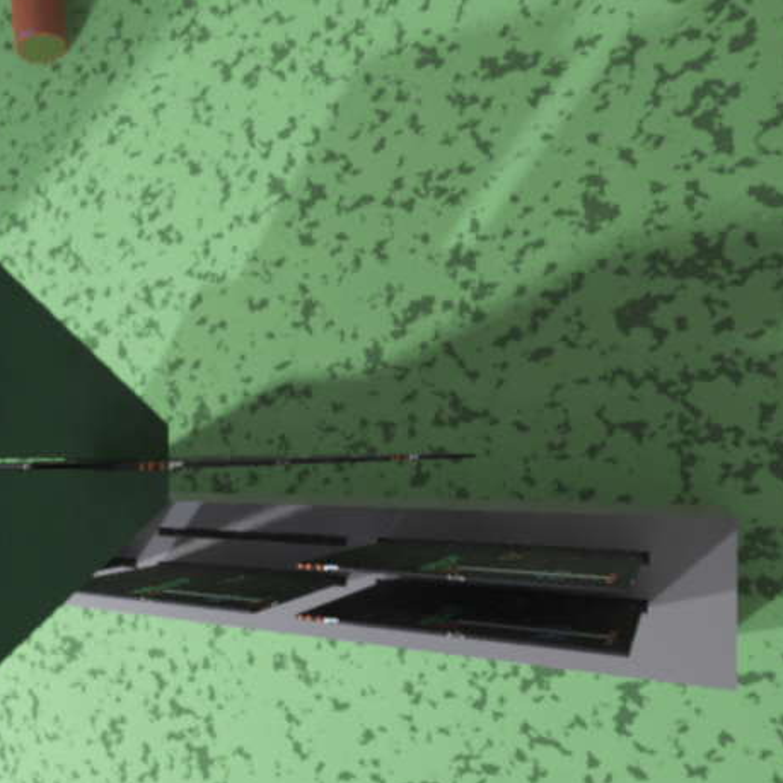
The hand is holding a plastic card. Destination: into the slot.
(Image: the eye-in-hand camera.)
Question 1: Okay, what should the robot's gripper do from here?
Swing the plastic card's rear end 20° toward the viewer, pivoting on its tip. Shift the plastic card 16.8 mm toward the bottom of the picture and 39.9 mm away from the viewer. Then push it straight in.
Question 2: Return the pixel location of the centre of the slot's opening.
(245, 536)
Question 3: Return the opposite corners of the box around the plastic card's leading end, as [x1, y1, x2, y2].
[279, 453, 469, 458]
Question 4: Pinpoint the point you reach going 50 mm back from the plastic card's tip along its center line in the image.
(191, 461)
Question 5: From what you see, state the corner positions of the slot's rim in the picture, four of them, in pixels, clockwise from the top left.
(157, 526), (346, 536), (346, 546), (157, 535)
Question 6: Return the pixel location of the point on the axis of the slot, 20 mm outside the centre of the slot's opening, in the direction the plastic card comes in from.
(209, 541)
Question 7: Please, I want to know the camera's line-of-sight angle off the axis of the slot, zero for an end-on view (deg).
27°
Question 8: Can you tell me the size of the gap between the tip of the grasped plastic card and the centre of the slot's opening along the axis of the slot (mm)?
17.6 mm
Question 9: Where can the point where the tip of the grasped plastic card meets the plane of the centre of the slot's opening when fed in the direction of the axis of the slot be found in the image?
(387, 456)
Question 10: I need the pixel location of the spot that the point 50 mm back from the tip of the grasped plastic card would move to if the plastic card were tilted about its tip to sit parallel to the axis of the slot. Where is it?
(269, 453)
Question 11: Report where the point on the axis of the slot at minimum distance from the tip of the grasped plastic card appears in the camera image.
(214, 541)
